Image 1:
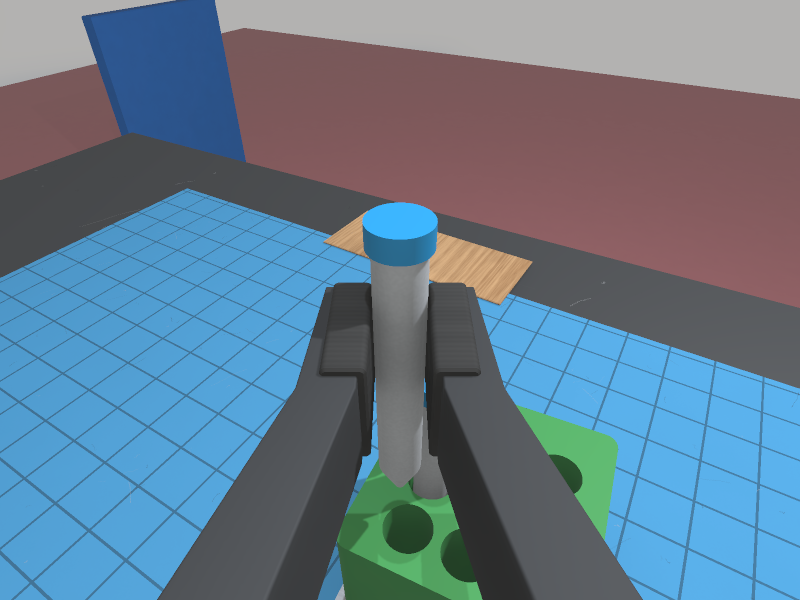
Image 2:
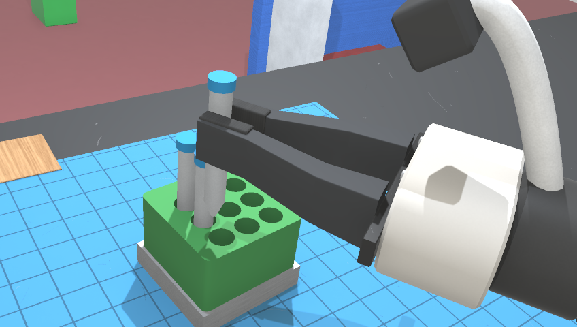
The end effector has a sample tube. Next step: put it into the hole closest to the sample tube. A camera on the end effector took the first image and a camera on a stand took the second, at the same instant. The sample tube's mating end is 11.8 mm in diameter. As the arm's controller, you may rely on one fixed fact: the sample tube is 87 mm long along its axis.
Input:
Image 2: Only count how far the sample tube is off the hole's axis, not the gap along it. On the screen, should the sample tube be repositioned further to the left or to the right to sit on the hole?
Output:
It should be repositioned further to the right.
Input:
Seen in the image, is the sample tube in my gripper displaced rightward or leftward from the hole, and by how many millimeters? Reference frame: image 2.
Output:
Leftward, 6 mm
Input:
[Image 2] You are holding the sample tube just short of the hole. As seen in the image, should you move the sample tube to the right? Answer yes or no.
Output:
Yes
